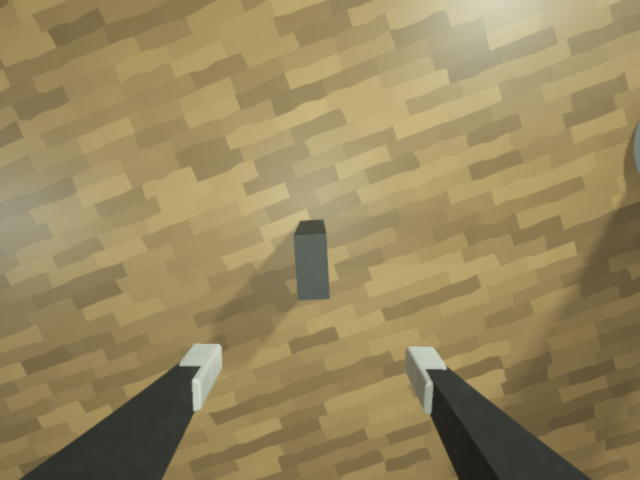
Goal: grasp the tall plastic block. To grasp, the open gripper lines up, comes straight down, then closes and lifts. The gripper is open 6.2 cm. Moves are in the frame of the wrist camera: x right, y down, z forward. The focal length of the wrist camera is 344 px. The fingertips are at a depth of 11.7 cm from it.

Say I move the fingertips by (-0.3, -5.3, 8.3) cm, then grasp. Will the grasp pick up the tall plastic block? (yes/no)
no
